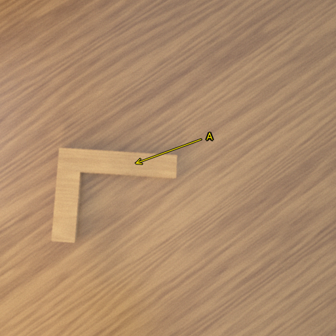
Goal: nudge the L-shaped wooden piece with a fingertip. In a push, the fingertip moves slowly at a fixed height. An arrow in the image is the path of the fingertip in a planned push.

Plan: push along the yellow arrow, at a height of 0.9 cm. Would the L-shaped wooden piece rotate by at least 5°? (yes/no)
yes
